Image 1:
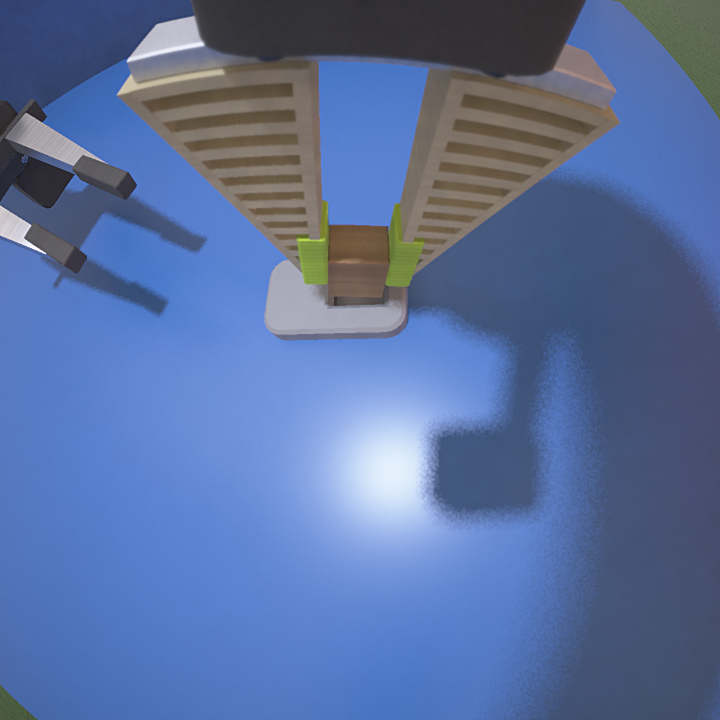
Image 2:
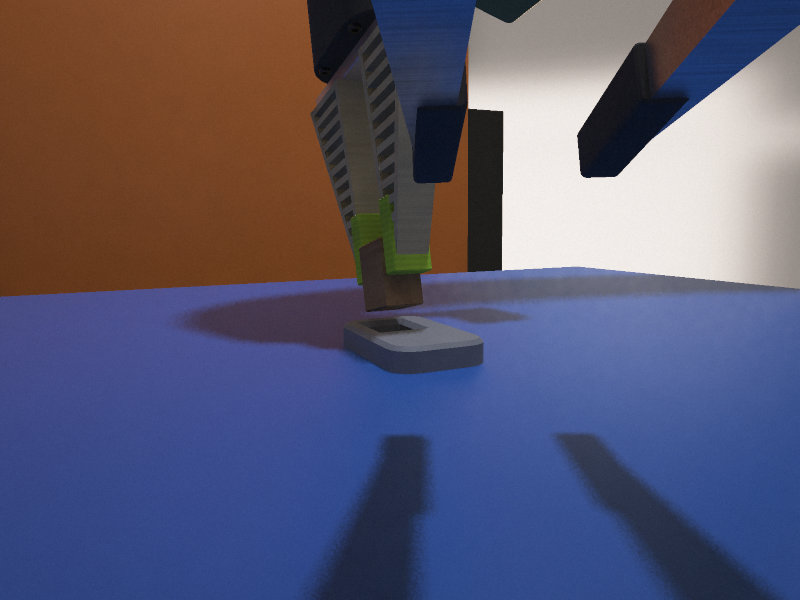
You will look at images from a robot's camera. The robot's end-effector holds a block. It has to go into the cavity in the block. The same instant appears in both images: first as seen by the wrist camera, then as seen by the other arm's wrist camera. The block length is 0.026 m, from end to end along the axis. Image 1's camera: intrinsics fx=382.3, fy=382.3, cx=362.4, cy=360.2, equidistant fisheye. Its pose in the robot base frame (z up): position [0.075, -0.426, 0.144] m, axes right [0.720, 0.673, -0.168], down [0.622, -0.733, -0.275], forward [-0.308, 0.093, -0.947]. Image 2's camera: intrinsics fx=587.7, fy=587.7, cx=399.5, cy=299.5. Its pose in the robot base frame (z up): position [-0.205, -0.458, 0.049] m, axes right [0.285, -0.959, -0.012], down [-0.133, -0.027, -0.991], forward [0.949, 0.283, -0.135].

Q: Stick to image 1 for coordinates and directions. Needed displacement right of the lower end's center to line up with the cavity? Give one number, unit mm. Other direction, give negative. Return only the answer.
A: 0.3
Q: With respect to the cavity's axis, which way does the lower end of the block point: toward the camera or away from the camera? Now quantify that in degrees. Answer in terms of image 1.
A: 5° away
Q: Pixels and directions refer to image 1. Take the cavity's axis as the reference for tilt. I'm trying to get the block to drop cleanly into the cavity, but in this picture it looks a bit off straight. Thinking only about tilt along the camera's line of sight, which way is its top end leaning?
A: Toward the camera
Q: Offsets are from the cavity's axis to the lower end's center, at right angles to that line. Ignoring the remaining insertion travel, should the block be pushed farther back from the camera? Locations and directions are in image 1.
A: Yes.
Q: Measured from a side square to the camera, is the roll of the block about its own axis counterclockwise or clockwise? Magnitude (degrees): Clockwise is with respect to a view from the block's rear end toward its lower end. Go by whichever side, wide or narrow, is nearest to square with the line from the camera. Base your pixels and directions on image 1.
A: 4° counterclockwise
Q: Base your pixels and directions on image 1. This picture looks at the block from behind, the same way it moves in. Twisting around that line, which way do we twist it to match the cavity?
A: Clockwise.
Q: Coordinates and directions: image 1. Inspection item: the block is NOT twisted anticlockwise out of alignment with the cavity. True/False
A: False
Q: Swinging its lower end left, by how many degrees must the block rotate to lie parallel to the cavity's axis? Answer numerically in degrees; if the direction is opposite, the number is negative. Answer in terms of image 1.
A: -12
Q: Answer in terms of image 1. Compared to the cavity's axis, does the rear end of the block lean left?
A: No
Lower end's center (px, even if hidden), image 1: [355, 279]
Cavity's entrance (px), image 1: [358, 285]
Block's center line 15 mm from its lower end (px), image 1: [357, 259]
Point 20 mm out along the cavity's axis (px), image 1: [348, 259]
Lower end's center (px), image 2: [393, 308]
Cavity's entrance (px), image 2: [392, 325]
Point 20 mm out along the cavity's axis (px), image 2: [391, 273]
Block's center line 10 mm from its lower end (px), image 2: [391, 282]
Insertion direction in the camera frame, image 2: [0.01, 0.99, 0.14]
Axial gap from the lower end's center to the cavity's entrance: 6.5 mm
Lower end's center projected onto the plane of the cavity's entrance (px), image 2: [394, 324]
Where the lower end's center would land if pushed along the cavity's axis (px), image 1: [358, 287]
